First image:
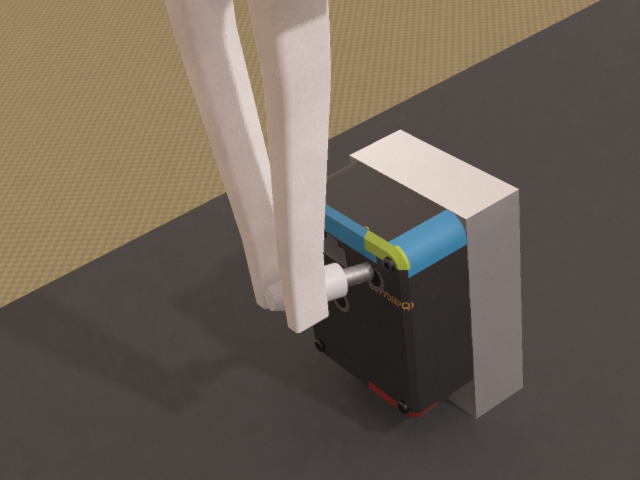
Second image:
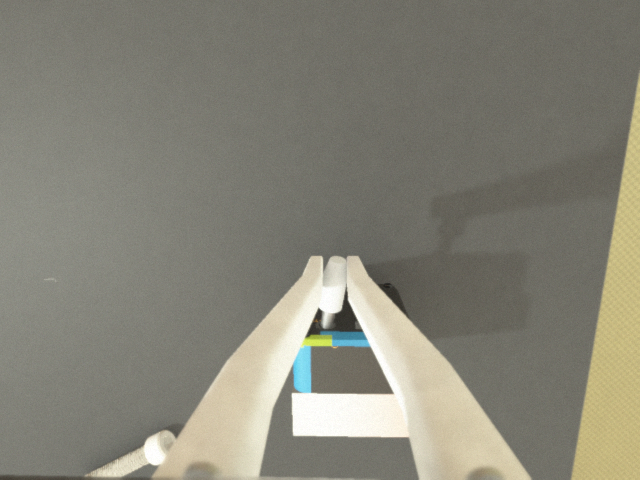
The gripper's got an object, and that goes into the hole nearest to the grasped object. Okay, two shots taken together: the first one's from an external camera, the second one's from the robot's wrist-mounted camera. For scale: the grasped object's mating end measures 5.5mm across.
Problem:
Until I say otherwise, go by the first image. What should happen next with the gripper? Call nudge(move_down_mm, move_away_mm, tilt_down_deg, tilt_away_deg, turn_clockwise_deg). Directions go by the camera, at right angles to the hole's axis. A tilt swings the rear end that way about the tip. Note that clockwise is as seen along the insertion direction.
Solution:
nudge(2.3, 1.5, 12, -1, 0)

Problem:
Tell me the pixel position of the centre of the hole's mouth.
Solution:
[374, 277]

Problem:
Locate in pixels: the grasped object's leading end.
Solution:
[371, 270]

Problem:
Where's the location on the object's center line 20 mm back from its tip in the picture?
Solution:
[311, 287]

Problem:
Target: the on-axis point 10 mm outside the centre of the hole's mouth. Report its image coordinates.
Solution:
[348, 292]

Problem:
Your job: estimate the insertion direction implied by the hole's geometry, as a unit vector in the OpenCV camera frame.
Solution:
[0.79, -0.42, 0.45]

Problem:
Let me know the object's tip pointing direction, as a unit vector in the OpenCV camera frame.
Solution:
[0.87, -0.24, 0.42]

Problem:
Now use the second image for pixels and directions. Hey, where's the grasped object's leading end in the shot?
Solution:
[326, 326]

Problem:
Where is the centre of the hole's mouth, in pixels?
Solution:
[325, 325]

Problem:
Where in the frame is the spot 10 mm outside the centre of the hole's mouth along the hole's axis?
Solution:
[325, 304]

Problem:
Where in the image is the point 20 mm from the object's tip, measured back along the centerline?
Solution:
[333, 288]

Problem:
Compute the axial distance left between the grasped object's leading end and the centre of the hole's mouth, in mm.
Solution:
1

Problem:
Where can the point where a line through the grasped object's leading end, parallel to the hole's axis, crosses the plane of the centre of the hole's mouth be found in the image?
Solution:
[326, 327]

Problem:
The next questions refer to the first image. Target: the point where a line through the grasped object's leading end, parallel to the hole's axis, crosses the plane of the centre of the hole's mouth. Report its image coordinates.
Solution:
[372, 269]

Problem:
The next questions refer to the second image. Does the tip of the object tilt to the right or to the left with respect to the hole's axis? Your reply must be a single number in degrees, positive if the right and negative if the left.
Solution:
-8

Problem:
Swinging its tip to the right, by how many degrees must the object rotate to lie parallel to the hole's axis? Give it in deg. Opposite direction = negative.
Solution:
8

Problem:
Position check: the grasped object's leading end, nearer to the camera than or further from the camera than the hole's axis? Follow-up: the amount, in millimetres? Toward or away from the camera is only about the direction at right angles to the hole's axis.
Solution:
3 mm nearer
